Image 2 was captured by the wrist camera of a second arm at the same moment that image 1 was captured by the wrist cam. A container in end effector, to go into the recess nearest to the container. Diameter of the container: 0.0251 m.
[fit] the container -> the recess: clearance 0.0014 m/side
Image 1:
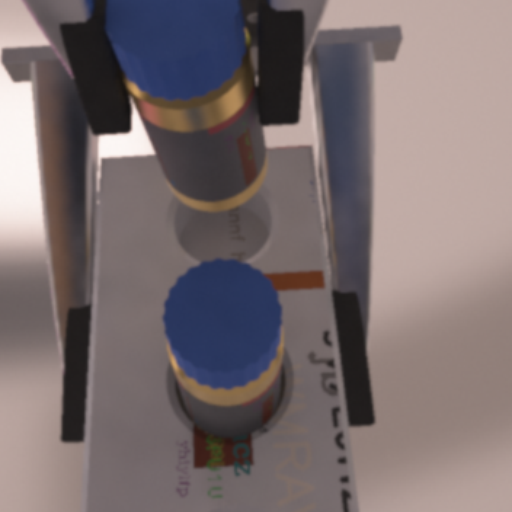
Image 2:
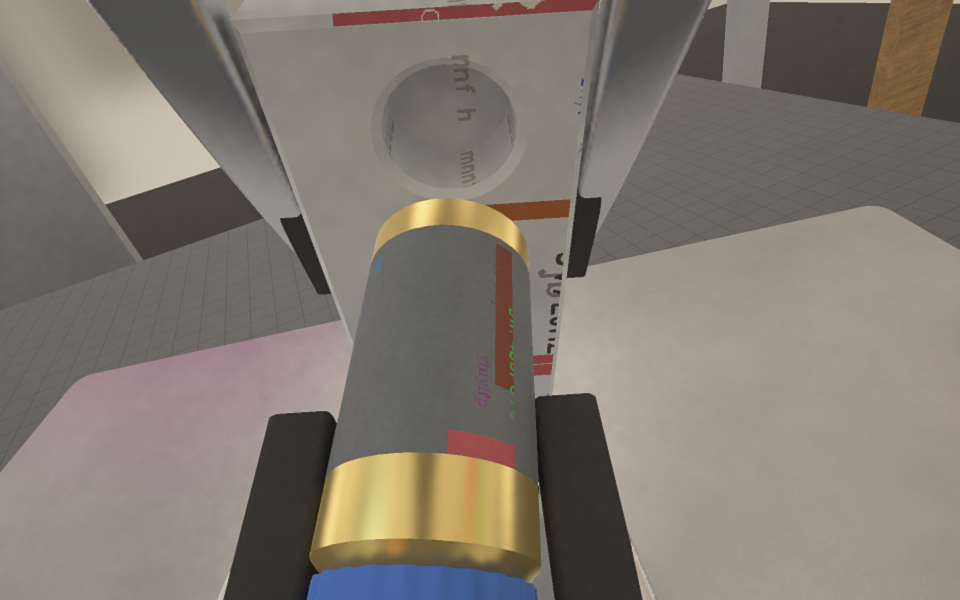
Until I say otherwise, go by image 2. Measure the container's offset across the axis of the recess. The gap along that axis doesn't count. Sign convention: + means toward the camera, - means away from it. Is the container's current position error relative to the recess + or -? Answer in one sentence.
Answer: The error is -.
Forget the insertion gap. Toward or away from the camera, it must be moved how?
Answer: Toward the camera
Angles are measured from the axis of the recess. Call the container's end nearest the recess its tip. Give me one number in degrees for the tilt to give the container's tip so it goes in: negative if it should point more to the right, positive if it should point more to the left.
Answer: +4°
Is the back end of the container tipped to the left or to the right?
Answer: left
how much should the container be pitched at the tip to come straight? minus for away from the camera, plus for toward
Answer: -5°
